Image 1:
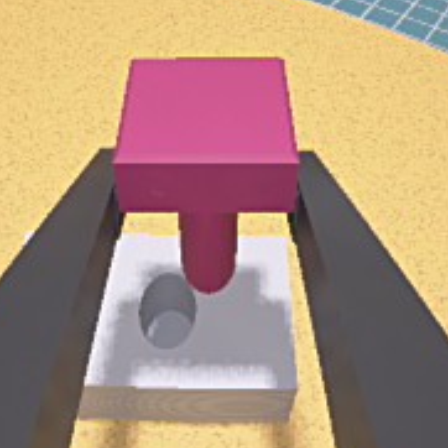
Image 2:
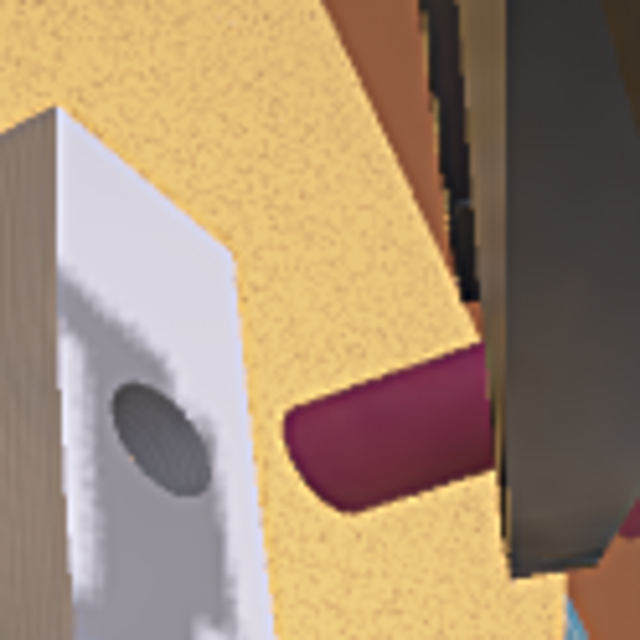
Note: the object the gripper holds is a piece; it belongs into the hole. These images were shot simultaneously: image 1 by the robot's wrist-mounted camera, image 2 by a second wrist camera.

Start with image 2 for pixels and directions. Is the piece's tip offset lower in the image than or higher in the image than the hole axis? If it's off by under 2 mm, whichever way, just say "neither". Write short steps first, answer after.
Tip at (322, 463), hole at (163, 440)
Gap along the axis ≈ 21.5 mm
Pushed straight in, it lands at (170, 512)
Its miss has a component of 70.7 px down in the image
Scale that way ≈ 7.82 px/mm
Offset = 70.7 / 7.82 = 9.0 mm
Answer: Lower
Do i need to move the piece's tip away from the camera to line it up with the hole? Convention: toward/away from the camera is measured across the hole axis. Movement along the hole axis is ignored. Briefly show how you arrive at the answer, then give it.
Image 2: tip at (322, 463), hole at (163, 440)
Image 1: tip at (208, 256), hole at (167, 309)
Let g be the gap along the axis, d the offset away from image 2's camera, and s the offset downward in image 2
s ≈ 9.0 mm
In image 2 it looks 16.8 mm out along the axis: 0.88 g + 0.47 d - 0.01 s = 16.8
In image 1 it looks 11.3 mm out along the axis: 0.56 g + 0.77 d + 0.3 s = 11.3
Solving: g = 21.6 mm, d = -4.6 mm
Answer: Yes
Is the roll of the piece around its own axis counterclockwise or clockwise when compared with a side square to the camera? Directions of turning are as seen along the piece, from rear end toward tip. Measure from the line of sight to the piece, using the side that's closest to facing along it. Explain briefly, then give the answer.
Across its tip, its midline runs from (315, 420) to (329, 506)
Square to the camera, that would run from (306, 417) to (337, 508)
So it's rolled about 26° clockwise
Answer: Clockwise
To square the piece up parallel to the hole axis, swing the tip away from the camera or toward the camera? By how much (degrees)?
Away, 1°
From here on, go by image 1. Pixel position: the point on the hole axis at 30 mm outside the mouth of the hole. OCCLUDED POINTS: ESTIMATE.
(162, 231)
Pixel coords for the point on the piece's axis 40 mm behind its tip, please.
(206, 117)
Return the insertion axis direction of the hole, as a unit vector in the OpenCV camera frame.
[0.00, 0.72, 0.70]
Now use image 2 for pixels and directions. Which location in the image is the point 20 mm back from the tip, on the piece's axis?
(477, 411)
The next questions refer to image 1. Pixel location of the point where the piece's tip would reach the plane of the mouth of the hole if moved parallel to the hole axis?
(207, 309)
